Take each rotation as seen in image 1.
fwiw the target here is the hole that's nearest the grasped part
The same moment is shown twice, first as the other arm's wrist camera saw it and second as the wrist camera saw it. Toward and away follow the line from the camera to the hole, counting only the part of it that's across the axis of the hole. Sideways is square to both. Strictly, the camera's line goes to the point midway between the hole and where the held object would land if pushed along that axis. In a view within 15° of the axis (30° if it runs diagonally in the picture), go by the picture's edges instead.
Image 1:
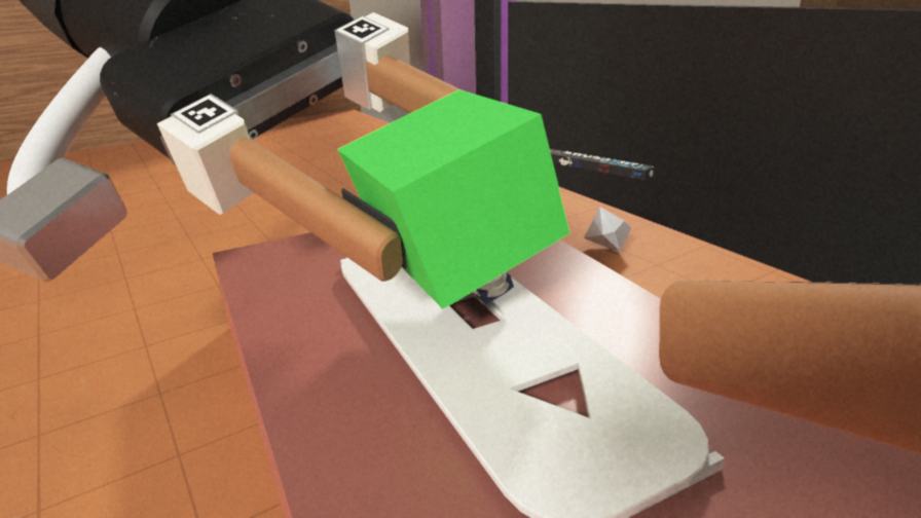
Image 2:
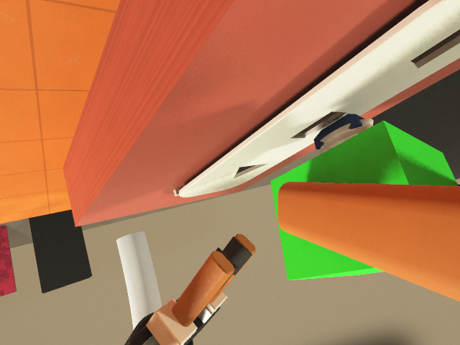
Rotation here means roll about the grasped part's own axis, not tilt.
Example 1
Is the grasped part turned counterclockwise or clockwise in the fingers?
Clockwise
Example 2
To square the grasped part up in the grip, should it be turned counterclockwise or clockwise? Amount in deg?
20° counterclockwise
